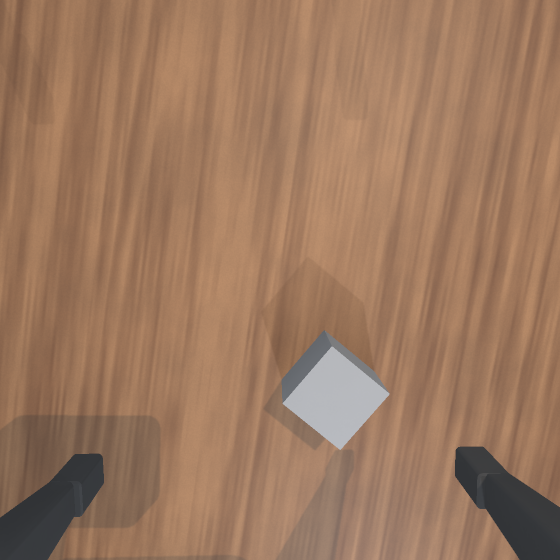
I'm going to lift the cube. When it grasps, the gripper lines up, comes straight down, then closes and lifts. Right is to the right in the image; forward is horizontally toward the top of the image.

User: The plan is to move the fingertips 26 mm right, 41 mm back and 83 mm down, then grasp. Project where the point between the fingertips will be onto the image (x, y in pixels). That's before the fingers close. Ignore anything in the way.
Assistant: (331, 461)

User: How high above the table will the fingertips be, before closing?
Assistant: 21 mm

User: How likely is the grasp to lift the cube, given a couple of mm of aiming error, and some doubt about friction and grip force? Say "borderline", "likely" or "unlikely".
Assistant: unlikely
